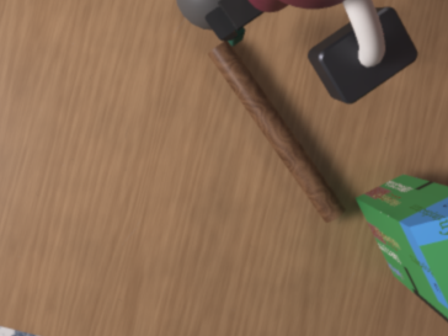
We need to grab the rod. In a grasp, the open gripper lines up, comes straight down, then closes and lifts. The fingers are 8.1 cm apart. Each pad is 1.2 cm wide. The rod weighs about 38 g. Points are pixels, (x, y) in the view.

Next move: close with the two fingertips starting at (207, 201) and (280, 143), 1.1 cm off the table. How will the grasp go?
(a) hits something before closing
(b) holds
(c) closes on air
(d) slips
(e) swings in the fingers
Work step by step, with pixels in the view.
Way in: a finger hits the rod at (289, 148).
Answer: a
